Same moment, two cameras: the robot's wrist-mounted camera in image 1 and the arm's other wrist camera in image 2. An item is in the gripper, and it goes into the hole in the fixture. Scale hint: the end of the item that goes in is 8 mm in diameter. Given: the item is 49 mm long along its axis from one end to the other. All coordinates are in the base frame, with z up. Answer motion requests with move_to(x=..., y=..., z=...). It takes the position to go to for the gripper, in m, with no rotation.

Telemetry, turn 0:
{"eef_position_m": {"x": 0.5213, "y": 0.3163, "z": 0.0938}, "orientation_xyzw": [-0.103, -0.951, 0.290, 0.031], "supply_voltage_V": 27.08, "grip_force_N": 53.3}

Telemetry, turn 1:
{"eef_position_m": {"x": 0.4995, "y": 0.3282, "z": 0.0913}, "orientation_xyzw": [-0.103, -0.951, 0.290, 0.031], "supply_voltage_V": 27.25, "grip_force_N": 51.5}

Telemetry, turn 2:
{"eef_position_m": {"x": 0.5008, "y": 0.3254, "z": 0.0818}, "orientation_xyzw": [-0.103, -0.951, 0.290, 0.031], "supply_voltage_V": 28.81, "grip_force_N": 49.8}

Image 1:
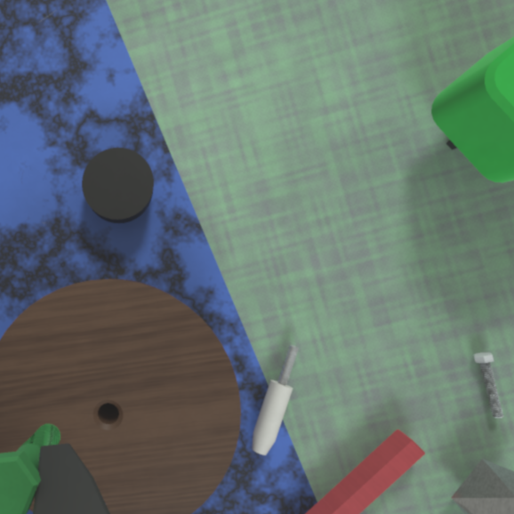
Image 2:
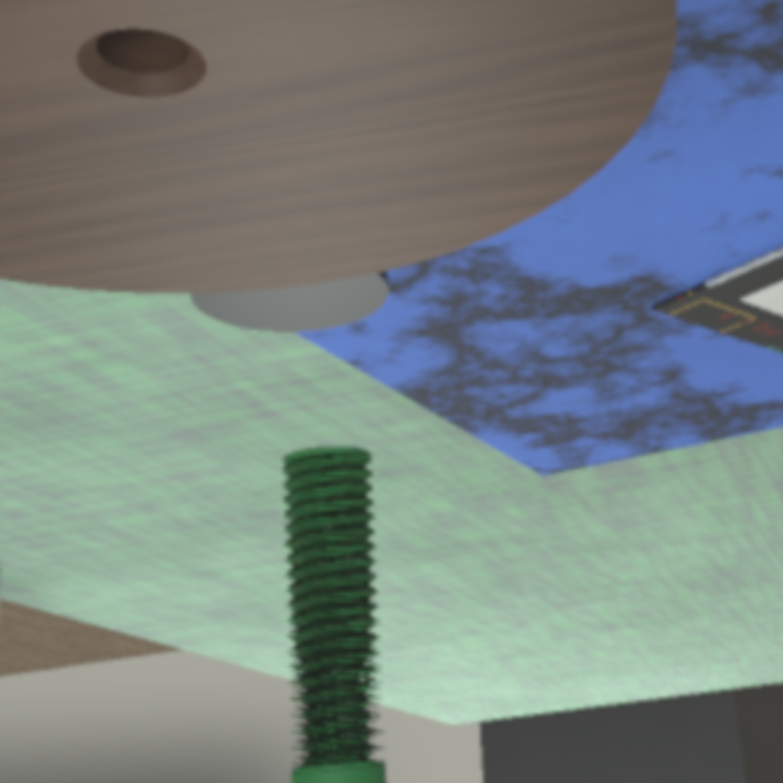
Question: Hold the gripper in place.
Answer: move_to(x=0.5008, y=0.3254, z=0.0818)
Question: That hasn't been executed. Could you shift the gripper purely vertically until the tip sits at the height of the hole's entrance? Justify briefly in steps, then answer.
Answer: Now at {"x": 0.5008, "y": 0.3254, "z": 0.0818}
Move by {"x": 0.0000, "y": 0.0000, "z": -0.0391}
x: 0.5008 + 0.0000 = 0.5008
y: 0.3254 + 0.0000 = 0.3254
z: 0.0818 - 0.0391 = 0.0427
Final answer: move_to(x=0.5008, y=0.3254, z=0.0427)
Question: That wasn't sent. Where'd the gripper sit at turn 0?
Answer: {"x": 0.5213, "y": 0.3163, "z": 0.0938}
